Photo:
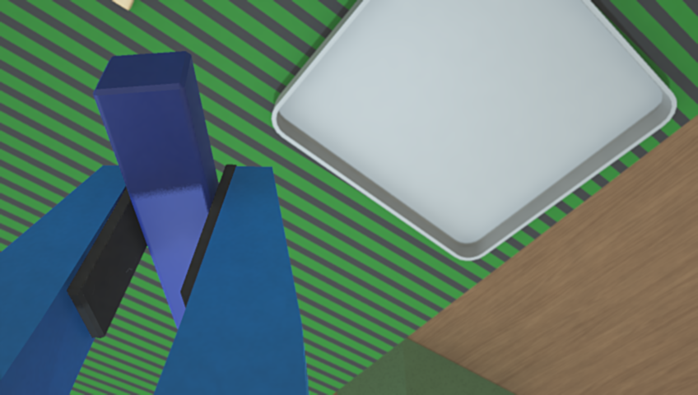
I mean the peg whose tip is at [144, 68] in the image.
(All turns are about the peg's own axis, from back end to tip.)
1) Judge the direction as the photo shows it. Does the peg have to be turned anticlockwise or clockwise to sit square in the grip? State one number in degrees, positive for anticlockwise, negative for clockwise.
-10
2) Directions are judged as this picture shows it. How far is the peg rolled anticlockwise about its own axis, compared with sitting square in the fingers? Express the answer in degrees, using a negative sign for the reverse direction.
10
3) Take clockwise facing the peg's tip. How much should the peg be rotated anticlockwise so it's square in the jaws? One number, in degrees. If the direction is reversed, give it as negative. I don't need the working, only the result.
-10
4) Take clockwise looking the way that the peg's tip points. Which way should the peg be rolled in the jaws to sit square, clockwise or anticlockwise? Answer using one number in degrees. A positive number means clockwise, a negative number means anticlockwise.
-10
